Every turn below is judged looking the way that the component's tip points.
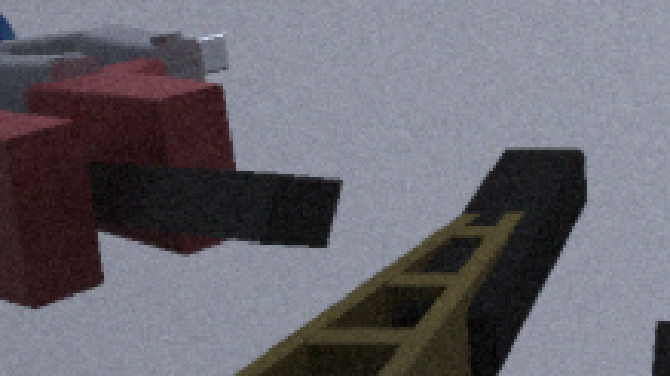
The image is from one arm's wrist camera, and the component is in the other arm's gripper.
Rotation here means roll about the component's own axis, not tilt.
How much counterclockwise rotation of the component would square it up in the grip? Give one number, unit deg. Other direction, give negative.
-23.7
